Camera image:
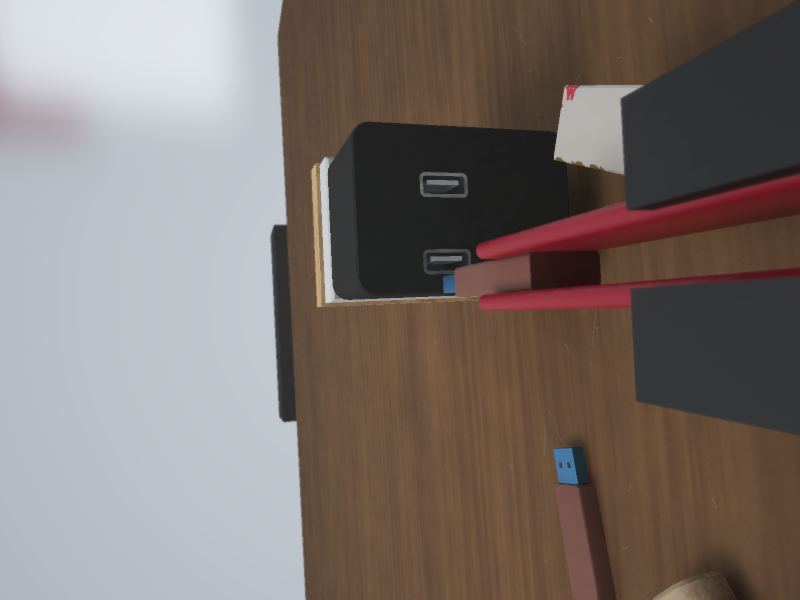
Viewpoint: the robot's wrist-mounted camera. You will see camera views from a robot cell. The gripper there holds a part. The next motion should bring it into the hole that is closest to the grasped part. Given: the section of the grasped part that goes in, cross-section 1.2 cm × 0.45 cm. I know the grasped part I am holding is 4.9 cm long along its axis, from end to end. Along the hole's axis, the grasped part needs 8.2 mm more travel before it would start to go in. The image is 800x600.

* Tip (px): [463, 284]
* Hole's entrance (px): [447, 261]
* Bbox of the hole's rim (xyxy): [426, 252, 468, 271]
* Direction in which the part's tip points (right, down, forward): [-0.29, 0.03, 0.96]
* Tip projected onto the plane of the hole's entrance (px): [452, 285]
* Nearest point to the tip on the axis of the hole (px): [458, 258]
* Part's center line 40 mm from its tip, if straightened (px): [540, 273]
